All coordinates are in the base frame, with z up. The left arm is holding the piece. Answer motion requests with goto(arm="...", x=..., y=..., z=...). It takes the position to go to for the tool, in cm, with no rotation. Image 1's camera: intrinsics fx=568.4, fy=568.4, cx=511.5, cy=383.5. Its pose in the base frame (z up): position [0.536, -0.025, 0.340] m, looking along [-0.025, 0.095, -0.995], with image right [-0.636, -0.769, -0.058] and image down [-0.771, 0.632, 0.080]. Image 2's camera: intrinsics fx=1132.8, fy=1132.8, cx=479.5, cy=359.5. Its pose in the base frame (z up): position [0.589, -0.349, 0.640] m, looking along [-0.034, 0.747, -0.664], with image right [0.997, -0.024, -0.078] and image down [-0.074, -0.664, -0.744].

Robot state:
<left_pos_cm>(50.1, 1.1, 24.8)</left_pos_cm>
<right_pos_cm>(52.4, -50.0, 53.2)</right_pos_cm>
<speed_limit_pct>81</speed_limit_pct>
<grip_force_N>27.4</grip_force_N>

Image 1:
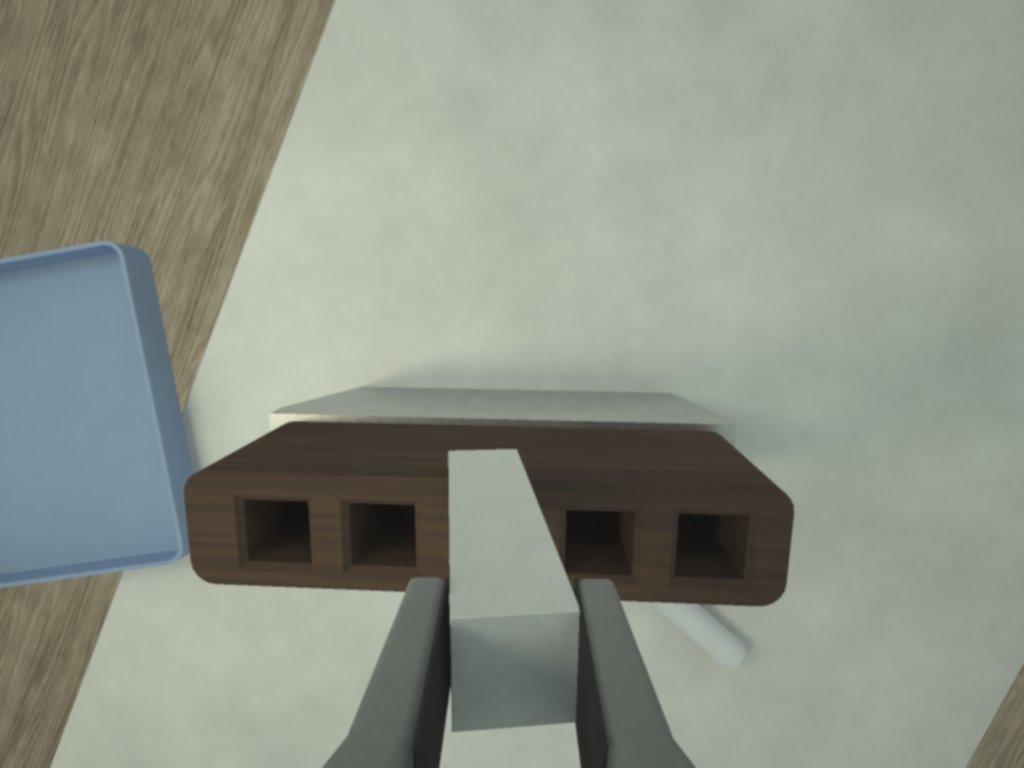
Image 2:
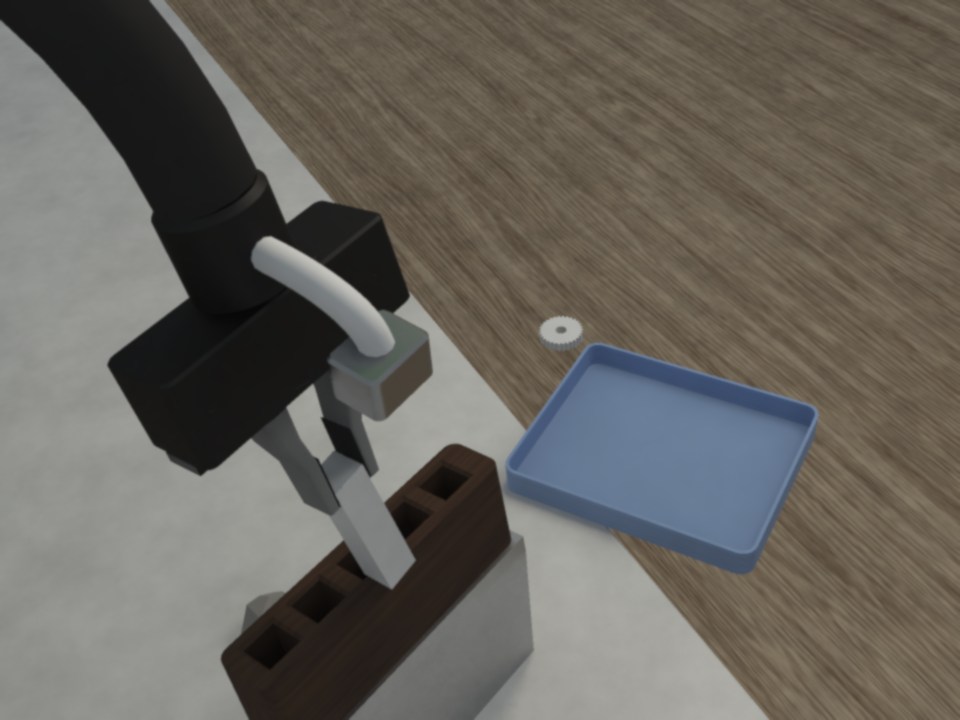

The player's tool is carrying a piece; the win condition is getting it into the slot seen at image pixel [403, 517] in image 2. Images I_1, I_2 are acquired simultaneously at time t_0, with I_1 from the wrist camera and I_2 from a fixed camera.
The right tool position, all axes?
(52.4, -50.0, 53.2)

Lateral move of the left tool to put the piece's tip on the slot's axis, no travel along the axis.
goto(arm="left", x=50.6, y=4.7, z=24.6)
